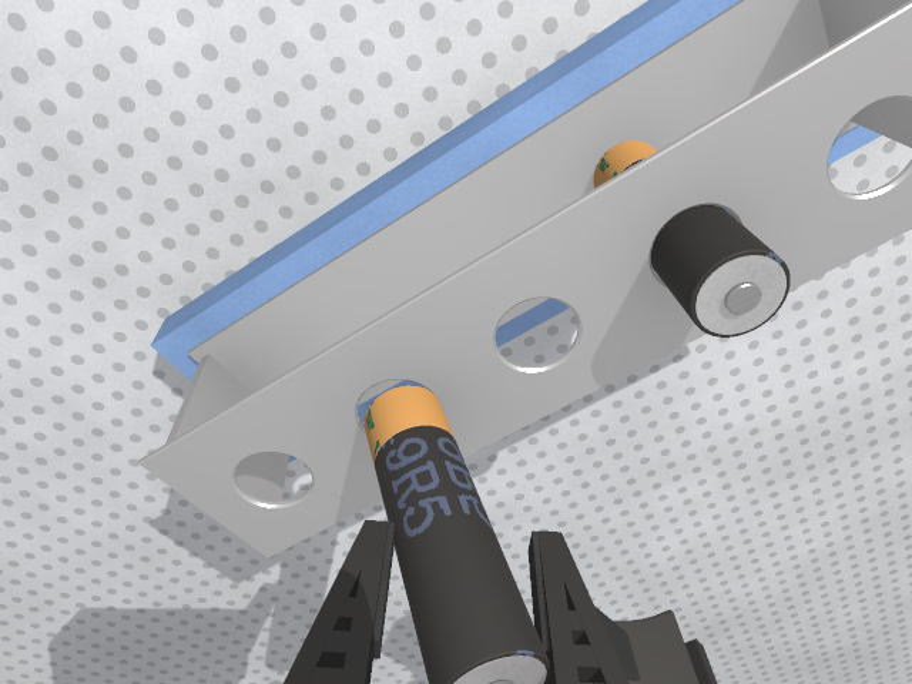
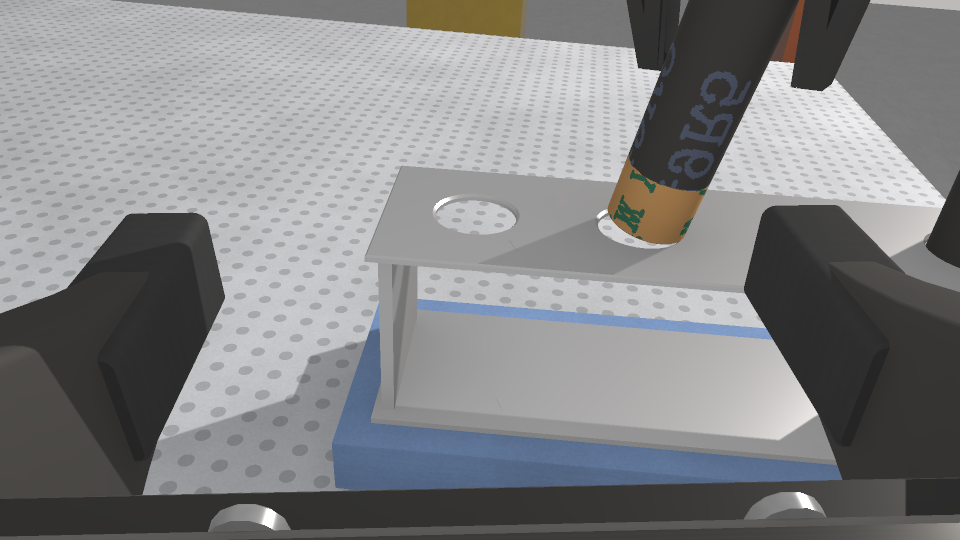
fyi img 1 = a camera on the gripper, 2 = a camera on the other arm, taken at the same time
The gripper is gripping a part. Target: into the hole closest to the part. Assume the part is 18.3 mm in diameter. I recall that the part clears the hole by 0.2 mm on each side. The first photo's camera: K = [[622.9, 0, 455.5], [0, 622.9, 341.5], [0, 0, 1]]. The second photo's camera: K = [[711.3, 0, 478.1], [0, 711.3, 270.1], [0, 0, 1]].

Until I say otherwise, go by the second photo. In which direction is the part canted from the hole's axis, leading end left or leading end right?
left

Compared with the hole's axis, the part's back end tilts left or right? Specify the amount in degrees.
right, 11°

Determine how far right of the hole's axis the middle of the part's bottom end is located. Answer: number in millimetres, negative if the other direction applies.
1.2

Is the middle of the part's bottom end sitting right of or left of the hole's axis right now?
right

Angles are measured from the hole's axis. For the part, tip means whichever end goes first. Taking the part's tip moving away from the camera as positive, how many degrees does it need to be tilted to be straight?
-3°

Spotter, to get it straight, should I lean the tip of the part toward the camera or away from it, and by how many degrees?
Toward the camera, 3°
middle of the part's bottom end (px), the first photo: (402, 416)
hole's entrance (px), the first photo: (397, 412)
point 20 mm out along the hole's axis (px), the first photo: (399, 475)
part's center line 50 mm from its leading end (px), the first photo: (465, 603)
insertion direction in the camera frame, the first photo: [-0.09, -0.56, 0.82]
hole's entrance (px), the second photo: (639, 226)
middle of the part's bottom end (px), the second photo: (645, 220)
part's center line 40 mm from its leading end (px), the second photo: (719, 52)
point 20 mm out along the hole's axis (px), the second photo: (655, 144)
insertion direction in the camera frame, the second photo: [-0.05, 0.84, 0.54]
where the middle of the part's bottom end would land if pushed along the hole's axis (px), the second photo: (644, 227)
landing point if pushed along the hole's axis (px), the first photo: (402, 411)

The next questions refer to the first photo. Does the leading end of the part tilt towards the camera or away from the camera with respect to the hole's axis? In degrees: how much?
away, 1°

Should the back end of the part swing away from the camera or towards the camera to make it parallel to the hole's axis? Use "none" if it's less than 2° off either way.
none
